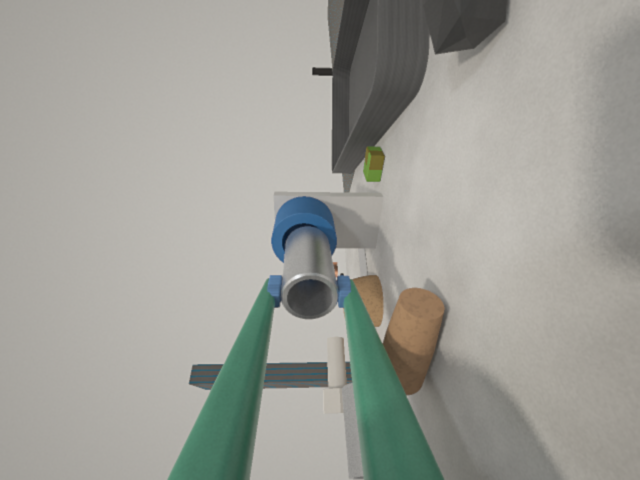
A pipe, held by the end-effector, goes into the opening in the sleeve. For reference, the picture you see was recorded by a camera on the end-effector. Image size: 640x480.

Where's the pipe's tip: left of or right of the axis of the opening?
right

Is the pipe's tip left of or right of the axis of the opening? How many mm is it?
2.1 mm right

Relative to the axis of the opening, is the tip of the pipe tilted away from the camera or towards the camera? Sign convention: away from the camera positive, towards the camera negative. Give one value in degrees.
+3.3

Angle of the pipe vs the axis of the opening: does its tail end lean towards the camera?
yes

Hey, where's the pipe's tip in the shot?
(307, 246)

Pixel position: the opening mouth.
(304, 243)

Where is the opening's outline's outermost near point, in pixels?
(304, 223)

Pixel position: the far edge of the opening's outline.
(304, 261)

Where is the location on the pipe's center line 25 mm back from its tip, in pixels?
(308, 267)

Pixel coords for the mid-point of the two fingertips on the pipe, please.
(309, 281)

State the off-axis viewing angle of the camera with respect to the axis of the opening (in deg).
30.7

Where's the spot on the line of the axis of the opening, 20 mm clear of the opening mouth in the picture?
(304, 260)

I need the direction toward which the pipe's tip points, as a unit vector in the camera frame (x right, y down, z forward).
[-0.06, -0.45, 0.89]

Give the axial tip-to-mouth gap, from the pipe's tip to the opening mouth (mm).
5.0

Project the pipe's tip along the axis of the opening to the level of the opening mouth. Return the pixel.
(307, 242)
